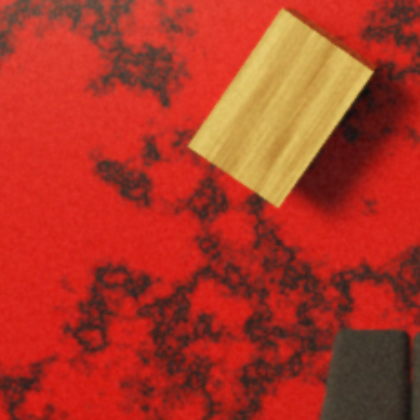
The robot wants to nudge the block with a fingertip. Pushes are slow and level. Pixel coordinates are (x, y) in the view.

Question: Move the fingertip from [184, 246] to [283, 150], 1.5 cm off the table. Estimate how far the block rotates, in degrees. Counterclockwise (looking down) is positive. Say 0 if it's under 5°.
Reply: 19
